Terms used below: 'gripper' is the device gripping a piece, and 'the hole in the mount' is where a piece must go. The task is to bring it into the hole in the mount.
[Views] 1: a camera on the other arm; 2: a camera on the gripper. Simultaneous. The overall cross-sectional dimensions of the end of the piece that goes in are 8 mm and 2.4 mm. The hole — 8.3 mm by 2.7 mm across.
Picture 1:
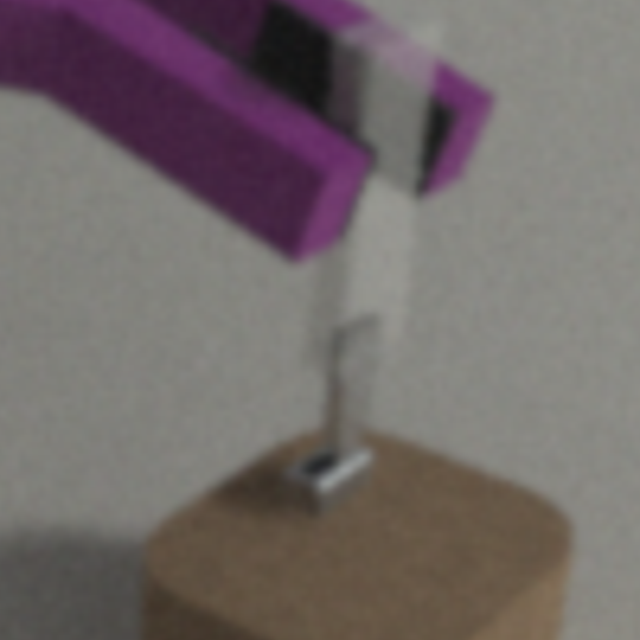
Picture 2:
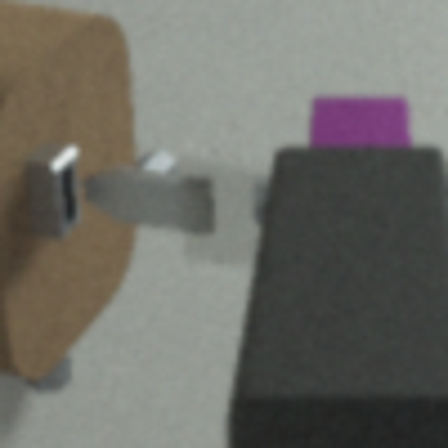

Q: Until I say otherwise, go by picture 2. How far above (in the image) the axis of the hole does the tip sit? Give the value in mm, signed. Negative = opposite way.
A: 1.2
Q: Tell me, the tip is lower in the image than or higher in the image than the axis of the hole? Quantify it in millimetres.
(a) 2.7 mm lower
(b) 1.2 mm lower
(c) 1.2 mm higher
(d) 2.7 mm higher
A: c
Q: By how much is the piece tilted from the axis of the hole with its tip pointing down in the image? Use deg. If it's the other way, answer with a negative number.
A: 1
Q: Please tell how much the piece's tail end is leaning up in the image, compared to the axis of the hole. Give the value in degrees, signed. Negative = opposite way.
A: 1
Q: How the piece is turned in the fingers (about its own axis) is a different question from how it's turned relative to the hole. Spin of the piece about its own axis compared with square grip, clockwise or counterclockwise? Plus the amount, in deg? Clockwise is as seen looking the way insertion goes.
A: Unclear from this view: somewhere between 17° clockwise and 18° counterclockwise. A closer look or another angle would help.
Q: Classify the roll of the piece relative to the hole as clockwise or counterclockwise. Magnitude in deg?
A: Can't tell exactly from this view: probably between 23° clockwise and 13° counterclockwise. I'd look again from closer, or from another side.
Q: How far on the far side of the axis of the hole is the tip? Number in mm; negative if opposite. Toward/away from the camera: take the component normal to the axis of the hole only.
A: 1.8
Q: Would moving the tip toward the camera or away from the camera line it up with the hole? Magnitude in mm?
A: toward, 1.8 mm
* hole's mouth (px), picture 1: (328,460)
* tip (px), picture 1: (343,457)
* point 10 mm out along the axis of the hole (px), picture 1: (333,390)
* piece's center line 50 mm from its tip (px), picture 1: (384,65)
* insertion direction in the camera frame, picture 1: [0.00, 0.87, 0.50]
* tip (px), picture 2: (85,188)
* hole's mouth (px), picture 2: (69,194)
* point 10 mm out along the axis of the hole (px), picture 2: (137,207)
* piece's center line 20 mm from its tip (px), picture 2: (224,209)
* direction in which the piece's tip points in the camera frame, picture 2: [-0.96, -0.14, 0.25]
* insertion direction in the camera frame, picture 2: [-0.96, -0.17, 0.24]
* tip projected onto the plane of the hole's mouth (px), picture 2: (76,187)
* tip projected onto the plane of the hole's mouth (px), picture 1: (343,466)
